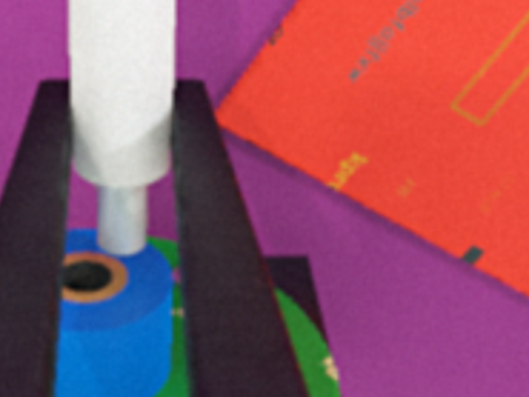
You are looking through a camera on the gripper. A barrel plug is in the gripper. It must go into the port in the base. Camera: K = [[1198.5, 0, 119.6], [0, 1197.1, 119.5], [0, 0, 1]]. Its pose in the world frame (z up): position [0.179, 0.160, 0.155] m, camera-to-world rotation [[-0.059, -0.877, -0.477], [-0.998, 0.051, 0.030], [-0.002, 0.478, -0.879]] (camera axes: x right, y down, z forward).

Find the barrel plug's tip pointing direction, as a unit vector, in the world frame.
[-1.00, 0.06, 0.00]
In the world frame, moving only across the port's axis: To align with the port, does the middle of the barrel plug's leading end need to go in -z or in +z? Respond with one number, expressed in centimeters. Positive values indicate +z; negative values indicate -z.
+0.21
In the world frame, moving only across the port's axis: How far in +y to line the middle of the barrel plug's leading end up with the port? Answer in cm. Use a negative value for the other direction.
+0.40
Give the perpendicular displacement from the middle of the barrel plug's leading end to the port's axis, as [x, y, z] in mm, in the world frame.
[0.2, 4.0, 2.1]
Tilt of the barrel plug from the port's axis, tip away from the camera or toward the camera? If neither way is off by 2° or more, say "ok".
ok
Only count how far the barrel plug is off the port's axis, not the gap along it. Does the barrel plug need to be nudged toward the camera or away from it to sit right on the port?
Toward it
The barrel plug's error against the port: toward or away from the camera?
Away
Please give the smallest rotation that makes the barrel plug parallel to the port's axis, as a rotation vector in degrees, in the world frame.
[0, 0, 0]
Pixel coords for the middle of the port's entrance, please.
(85, 276)
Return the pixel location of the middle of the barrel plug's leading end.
(121, 246)
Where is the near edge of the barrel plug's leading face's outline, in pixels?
(122, 256)
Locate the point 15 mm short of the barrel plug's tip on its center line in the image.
(121, 129)
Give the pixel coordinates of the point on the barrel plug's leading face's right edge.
(138, 246)
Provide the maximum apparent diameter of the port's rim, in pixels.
56
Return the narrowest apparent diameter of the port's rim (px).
33
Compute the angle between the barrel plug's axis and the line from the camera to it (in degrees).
55.4
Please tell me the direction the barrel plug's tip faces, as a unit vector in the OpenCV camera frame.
[0.00, 0.88, 0.48]
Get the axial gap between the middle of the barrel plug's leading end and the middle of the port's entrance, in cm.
0.26
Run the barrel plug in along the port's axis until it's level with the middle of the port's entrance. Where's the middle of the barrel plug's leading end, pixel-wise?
(121, 265)
